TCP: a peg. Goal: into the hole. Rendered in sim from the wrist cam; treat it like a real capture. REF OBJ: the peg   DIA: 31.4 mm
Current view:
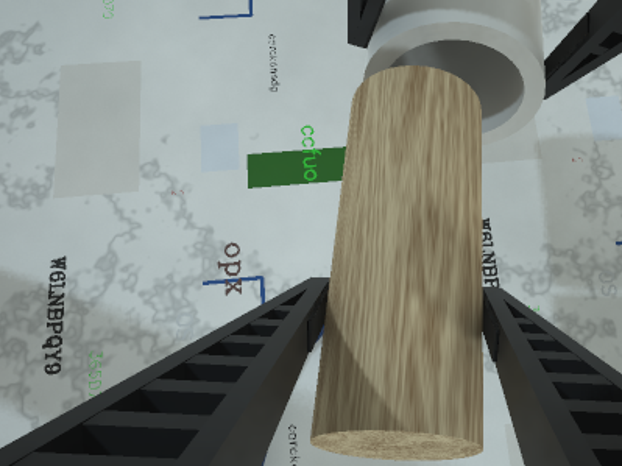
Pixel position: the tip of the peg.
[416, 112]
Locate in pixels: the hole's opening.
[453, 93]
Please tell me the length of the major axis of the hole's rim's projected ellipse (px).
141
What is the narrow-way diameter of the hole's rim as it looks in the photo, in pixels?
97
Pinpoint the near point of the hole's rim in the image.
[458, 39]
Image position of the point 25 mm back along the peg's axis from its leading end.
[411, 200]
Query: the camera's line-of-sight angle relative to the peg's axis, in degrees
50
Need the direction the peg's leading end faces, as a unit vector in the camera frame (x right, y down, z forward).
[0.04, -0.88, 0.47]
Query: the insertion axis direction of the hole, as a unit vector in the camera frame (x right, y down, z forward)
[0.05, -0.88, 0.47]
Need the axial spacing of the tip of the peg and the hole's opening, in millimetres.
7.0
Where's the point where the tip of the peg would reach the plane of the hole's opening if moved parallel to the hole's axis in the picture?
[418, 90]
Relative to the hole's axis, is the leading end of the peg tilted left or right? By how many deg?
1 degree left
